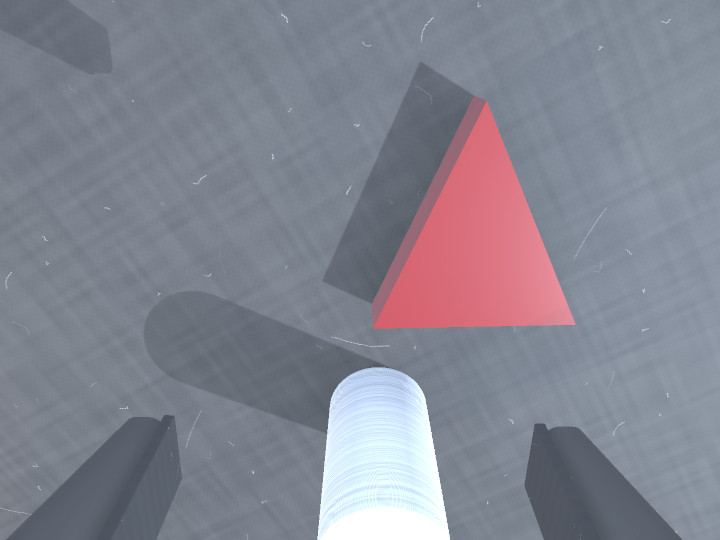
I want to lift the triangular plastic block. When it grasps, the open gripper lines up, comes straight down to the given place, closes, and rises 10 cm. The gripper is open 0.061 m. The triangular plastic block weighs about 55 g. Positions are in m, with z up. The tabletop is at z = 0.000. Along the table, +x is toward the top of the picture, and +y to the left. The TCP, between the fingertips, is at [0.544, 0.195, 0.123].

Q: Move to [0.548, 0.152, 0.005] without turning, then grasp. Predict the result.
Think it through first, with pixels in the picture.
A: Open fingertips: [394, 223] and [559, 227]
Their height above the table: 0.005 m
Way in: clear.
The fingers overlap it by 0.016 m from their tips.
Width at the pads: 0.047 m
Once gripped, the pads press on it about 25° from head-on.
Weight: about 55 g
Center of mass: [472, 248], 0.007 m horizontally from the middle of where it's gripped
The pads can hold that.
Answer: It's held firmly, and lifts cleanly.

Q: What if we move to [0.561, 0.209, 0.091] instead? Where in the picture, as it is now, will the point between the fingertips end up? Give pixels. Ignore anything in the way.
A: [289, 287]

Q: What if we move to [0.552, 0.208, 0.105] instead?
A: [292, 355]

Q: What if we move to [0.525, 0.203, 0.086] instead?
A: [325, 412]

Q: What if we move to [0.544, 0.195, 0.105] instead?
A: [355, 390]

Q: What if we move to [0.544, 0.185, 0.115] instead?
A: [410, 421]

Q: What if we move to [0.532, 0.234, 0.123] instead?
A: [140, 501]

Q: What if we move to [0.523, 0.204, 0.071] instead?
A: [323, 383]

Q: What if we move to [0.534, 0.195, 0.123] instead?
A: [354, 496]
